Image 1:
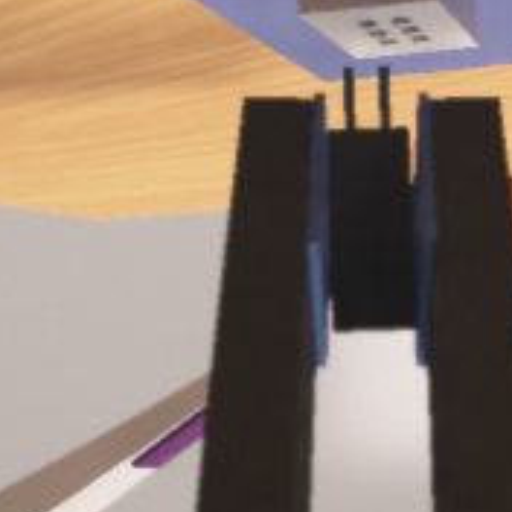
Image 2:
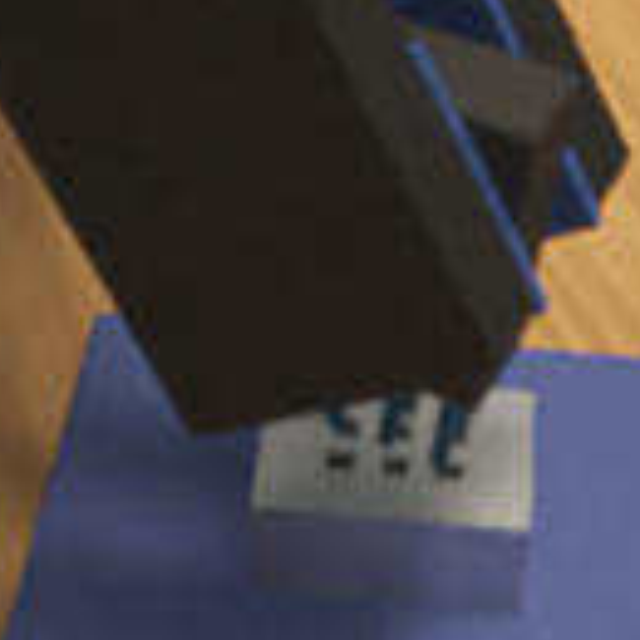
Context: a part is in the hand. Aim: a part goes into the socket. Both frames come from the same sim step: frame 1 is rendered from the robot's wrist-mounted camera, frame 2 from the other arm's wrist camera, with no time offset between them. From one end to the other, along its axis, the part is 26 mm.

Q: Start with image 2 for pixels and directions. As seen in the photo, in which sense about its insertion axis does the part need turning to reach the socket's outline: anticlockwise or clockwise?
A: anticlockwise
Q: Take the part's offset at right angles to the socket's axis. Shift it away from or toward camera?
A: Away
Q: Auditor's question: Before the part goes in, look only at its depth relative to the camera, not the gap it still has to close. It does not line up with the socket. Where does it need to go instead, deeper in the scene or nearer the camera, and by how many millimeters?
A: Deeper in the scene, 3 mm
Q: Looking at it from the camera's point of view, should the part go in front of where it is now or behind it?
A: behind
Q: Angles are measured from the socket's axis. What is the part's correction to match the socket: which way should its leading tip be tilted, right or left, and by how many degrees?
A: Right, 5 degrees
